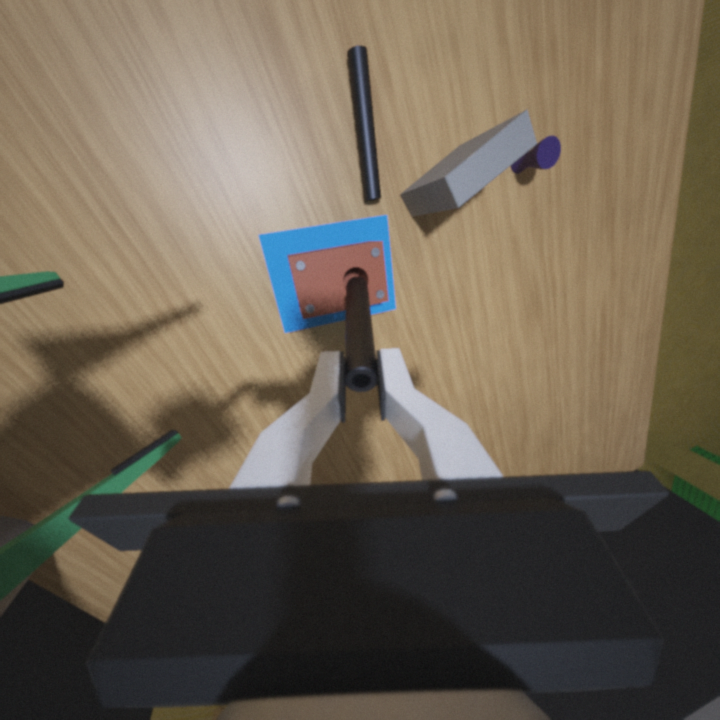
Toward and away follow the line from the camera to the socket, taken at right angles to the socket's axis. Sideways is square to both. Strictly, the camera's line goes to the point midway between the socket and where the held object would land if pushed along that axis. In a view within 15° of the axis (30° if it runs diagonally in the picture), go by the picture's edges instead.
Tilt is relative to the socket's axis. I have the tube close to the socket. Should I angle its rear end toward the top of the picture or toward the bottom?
Top
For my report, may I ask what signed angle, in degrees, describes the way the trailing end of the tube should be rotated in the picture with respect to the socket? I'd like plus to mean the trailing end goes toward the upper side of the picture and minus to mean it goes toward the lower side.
+21°
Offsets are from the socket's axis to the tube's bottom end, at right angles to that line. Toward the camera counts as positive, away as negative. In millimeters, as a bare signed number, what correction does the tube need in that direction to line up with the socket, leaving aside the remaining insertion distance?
2
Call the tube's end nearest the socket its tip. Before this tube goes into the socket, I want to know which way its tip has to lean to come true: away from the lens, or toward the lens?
Toward the lens
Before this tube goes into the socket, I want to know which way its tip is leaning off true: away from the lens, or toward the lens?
Away from the lens
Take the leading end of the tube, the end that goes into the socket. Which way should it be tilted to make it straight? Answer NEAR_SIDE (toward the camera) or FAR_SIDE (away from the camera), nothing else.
NEAR_SIDE
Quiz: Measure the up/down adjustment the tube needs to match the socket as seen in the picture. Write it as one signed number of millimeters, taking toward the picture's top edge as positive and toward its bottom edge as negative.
+3 mm
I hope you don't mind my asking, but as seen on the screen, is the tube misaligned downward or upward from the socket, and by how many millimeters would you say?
Downward, 3 mm
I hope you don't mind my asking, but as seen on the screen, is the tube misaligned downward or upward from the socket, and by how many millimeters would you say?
Downward, 3 mm
